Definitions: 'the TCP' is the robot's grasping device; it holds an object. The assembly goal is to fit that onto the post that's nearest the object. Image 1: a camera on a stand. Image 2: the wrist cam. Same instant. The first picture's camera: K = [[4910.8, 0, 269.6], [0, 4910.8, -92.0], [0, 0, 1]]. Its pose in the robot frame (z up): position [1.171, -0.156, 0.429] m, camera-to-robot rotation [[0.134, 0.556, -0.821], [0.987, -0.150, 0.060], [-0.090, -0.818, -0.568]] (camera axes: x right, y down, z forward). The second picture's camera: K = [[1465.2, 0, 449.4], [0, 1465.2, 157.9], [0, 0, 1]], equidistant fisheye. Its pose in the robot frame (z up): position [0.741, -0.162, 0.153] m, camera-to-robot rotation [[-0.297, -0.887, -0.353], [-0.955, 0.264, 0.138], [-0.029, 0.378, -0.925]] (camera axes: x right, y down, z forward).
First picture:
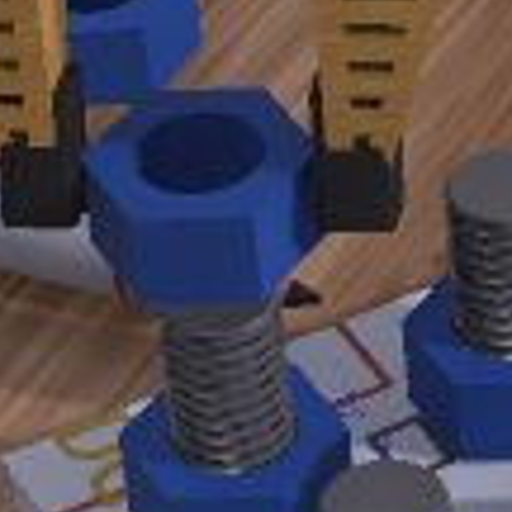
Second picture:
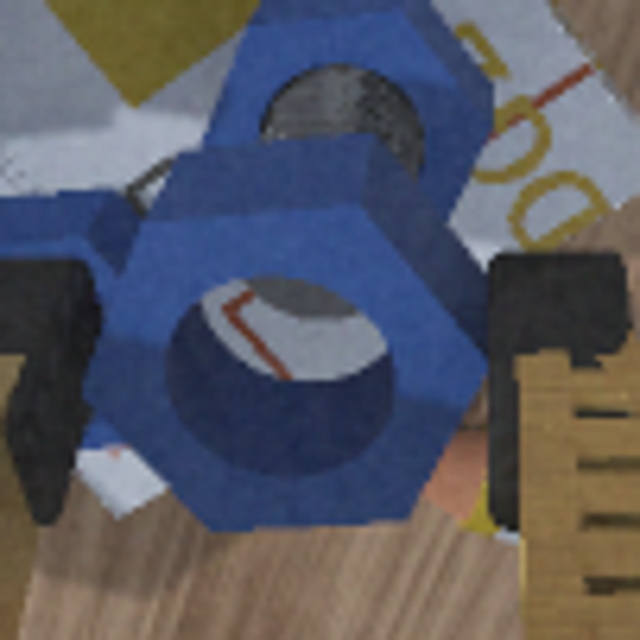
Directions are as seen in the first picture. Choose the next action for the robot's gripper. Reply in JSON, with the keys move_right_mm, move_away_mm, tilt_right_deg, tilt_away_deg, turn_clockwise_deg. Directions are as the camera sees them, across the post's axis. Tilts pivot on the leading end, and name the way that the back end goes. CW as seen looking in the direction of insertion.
{"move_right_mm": 0.0, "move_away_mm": 0.0, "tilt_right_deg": 0, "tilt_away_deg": 0, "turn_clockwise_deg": 0}
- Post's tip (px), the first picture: (216, 295)
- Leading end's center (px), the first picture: (209, 239)
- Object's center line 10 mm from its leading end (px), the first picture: (201, 175)
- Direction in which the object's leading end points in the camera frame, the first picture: [0.09, 0.82, 0.57]
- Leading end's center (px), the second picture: (302, 291)
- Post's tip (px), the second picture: (315, 242)
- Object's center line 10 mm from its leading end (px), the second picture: (285, 355)
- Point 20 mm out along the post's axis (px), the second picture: (284, 363)
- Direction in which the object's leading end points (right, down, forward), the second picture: [0.03, -0.38, 0.93]
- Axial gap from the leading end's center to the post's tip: 9 mm
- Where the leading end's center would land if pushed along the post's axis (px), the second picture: (315, 242)
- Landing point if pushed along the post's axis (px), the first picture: (216, 295)
